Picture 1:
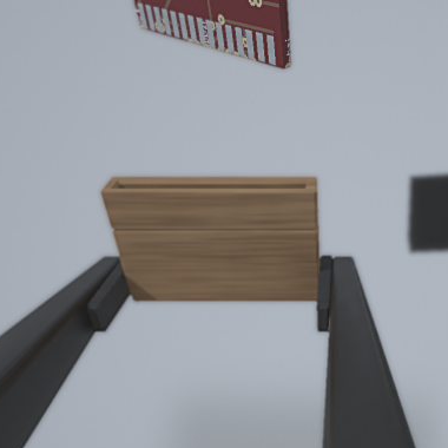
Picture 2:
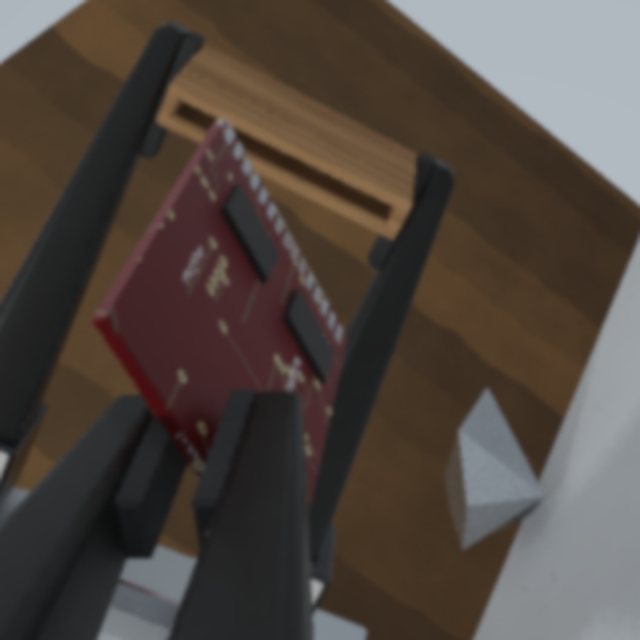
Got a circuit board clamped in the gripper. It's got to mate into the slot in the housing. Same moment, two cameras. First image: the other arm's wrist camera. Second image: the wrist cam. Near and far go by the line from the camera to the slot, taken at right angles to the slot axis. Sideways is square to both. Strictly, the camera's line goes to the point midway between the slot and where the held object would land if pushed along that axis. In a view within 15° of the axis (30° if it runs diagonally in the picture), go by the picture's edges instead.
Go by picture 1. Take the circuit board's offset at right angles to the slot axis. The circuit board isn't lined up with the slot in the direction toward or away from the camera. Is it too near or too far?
Too near
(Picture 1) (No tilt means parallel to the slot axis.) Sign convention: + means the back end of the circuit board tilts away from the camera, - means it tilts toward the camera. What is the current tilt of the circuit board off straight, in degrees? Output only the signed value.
-3
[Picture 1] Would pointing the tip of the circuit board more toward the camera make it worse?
No
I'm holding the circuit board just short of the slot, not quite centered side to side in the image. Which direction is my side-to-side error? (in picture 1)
Rightward.
